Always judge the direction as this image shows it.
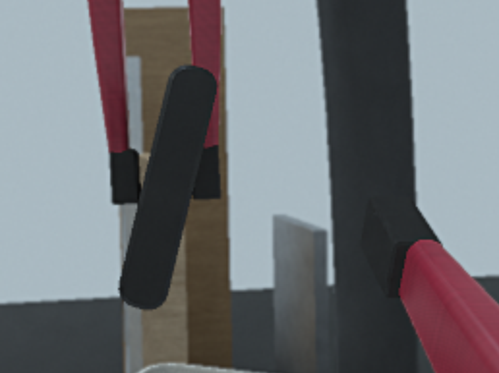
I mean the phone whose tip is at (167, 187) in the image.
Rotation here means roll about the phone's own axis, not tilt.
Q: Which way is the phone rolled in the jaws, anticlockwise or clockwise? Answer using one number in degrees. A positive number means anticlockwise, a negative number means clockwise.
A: -17.0

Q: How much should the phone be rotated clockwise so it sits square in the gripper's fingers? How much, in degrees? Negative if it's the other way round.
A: -17.0
